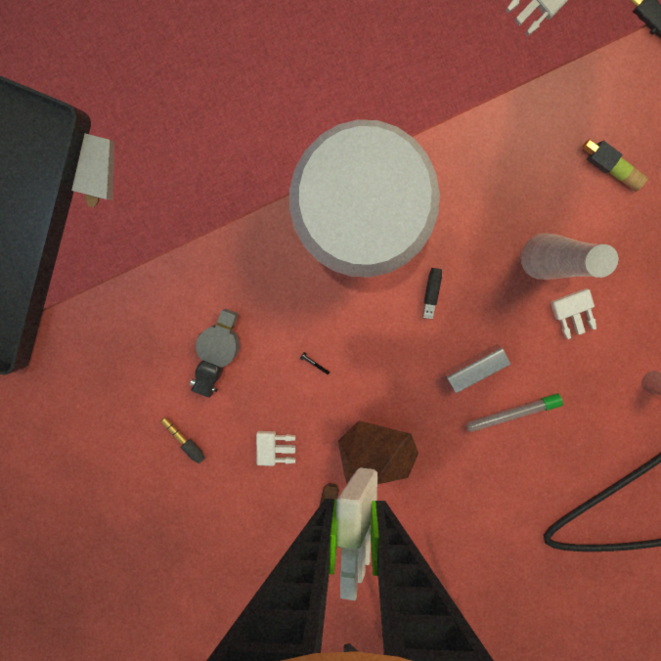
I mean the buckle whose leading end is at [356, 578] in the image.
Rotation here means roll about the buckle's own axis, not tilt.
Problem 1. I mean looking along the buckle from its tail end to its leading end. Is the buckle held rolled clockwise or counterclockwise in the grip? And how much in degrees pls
Clockwise, 13 degrees

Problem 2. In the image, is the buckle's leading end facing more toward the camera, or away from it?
Away

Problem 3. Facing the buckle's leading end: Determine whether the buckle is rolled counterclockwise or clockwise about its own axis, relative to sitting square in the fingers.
Counterclockwise

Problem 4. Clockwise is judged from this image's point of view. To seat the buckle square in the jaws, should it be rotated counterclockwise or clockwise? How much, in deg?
Counterclockwise, 13 degrees
